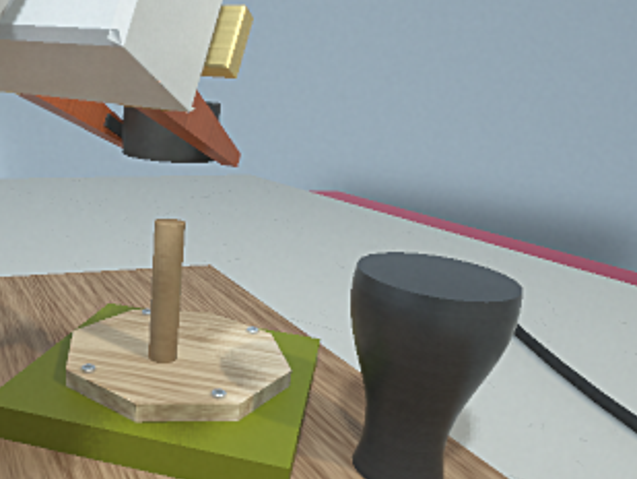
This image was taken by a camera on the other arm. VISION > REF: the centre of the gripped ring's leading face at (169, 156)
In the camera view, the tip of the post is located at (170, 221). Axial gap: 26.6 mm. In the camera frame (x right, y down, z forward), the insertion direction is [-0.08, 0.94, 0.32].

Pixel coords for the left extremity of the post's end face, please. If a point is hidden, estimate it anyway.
(154, 220)
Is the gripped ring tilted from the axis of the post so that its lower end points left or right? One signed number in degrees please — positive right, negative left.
0
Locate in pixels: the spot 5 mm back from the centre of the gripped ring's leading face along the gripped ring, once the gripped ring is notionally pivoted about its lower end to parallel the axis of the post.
(170, 143)
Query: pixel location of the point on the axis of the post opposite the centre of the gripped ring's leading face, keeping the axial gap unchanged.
(173, 155)
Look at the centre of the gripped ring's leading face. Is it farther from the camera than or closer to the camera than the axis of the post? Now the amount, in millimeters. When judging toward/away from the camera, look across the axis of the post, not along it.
Hard to tell from this view: probably between 6.0 mm closer and 10.0 mm farther. I'd look again from closer, or from another side.
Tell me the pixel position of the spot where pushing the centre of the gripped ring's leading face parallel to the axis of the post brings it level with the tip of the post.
(166, 223)
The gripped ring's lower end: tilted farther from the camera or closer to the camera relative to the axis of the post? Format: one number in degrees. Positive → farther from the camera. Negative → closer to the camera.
0
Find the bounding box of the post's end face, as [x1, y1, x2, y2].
[154, 218, 185, 225]
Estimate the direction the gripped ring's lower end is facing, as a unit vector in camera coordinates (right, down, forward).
[-0.08, 0.94, 0.32]
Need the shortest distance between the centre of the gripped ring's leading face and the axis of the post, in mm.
2.9
